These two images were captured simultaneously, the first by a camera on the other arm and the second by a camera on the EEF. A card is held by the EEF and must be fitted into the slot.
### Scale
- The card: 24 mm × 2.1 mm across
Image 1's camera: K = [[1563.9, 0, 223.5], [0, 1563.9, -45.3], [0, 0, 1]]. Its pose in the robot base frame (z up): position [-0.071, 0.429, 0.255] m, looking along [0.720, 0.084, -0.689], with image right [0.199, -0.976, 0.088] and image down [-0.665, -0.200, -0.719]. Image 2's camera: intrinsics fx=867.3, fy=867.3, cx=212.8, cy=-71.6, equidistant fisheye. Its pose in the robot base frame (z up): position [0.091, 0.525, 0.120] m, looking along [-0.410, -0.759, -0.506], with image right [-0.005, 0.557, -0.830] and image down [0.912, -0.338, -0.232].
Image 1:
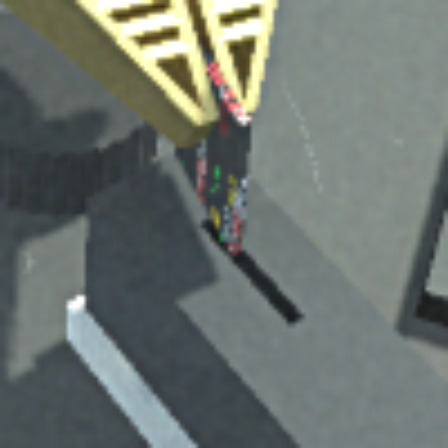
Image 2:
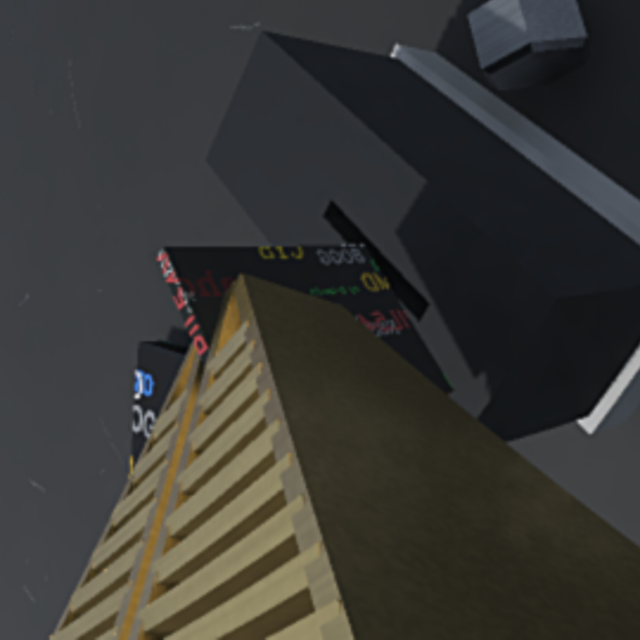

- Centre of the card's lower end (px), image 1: (207, 201)
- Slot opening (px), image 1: (250, 269)
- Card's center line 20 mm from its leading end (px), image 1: (211, 123)
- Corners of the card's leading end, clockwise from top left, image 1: (174, 155), (185, 151), (241, 251), (230, 255)
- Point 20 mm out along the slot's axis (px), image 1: (263, 197)
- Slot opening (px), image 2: (373, 257)
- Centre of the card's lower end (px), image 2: (403, 319)
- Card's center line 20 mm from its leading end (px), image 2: (285, 333)
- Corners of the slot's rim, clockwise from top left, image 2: (331, 199), (430, 303), (419, 322), (322, 216)
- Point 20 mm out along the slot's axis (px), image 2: (258, 256)
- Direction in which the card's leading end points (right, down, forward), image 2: [0.80, 0.22, 0.56]
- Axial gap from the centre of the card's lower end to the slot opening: 0.4 cm
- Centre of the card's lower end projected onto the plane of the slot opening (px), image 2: (426, 317)
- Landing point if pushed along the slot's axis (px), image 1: (205, 217)
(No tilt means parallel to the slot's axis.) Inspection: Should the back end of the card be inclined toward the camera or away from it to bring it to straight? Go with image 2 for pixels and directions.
The back end should be inclined 3° away from the camera.
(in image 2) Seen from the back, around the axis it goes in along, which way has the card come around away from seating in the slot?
Clockwise
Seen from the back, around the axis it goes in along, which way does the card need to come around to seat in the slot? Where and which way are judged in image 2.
Counterclockwise
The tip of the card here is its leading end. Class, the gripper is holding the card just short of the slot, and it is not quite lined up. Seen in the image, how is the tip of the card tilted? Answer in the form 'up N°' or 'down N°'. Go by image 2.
up 2°
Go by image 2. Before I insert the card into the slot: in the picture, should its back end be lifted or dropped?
Lifted
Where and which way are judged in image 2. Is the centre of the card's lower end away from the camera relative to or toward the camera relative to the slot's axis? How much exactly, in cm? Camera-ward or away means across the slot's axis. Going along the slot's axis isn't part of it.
Toward, 1.0 cm
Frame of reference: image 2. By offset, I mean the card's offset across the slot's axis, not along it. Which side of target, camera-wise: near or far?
Near.
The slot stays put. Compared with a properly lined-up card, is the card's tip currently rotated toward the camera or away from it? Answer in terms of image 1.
The tip is rotated 2° toward the camera.
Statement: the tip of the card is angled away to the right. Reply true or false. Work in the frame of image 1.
true
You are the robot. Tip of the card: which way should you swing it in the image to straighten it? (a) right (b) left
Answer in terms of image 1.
b
